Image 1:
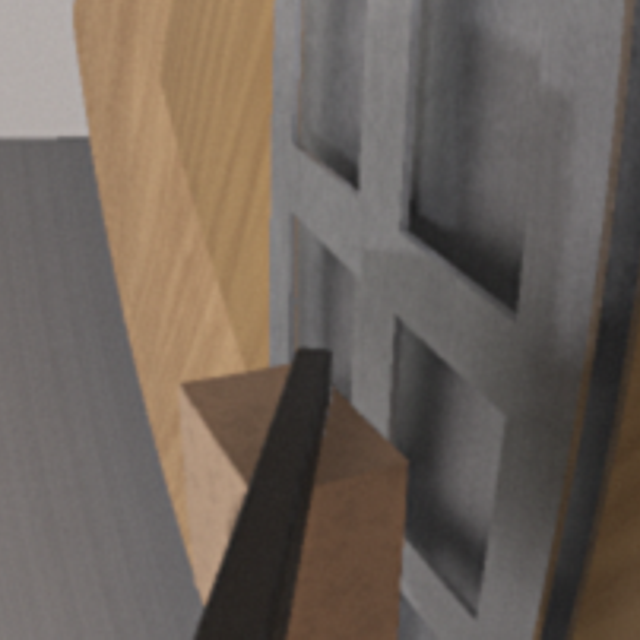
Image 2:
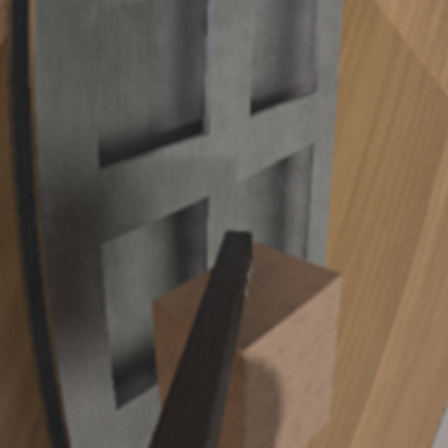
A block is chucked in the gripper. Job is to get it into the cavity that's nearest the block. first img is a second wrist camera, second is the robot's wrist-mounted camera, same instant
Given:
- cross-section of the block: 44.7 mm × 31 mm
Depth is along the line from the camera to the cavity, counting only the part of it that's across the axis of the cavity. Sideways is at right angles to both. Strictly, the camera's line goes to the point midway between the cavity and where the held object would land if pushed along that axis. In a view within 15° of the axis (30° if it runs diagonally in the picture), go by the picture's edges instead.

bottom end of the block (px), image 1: (351, 515)
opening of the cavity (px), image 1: (435, 472)
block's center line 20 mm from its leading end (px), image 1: (232, 547)
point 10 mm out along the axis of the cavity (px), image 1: (382, 487)
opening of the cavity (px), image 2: (161, 305)
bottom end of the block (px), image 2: (208, 350)
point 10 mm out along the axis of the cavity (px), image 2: (194, 322)
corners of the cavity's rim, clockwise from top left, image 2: (101, 244), (208, 195), (208, 349), (116, 410)
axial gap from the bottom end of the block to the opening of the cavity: 18.3 mm
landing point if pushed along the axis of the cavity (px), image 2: (145, 318)
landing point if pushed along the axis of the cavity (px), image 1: (452, 486)
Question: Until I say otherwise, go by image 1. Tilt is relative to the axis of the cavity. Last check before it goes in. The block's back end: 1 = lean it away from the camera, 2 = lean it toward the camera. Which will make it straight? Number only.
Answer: 1
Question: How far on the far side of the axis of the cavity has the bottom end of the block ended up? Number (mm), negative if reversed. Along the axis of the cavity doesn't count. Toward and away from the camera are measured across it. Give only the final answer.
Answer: -4.6
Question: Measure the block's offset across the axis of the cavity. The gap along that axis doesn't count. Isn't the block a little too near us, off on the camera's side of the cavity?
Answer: Yes
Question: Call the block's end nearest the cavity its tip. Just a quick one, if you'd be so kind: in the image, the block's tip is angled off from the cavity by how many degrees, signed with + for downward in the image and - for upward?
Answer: -2°
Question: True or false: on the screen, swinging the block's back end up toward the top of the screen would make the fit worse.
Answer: False
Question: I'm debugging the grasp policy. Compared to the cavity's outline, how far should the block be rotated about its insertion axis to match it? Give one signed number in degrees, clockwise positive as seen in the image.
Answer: 2°
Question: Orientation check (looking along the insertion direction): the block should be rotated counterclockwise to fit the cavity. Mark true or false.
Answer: False
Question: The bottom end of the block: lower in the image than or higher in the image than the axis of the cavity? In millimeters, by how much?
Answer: lower, 3.4 mm
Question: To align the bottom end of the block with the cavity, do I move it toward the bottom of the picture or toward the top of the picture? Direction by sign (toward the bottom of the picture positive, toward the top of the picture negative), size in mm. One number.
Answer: -3.4
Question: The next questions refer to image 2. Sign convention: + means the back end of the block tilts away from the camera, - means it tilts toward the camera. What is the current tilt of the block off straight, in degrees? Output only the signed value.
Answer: -2
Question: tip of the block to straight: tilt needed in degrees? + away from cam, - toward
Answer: -2°
